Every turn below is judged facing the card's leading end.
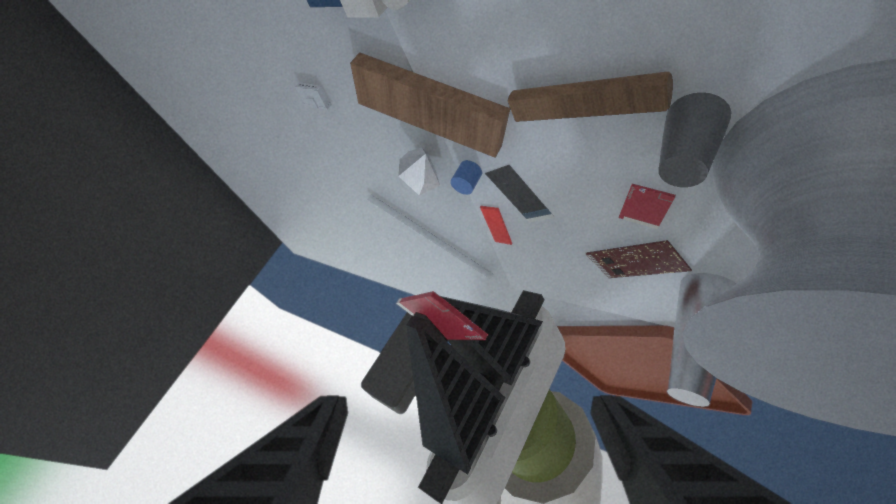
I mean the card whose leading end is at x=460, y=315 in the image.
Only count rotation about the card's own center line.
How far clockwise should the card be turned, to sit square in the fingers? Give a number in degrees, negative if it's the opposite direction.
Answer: 0
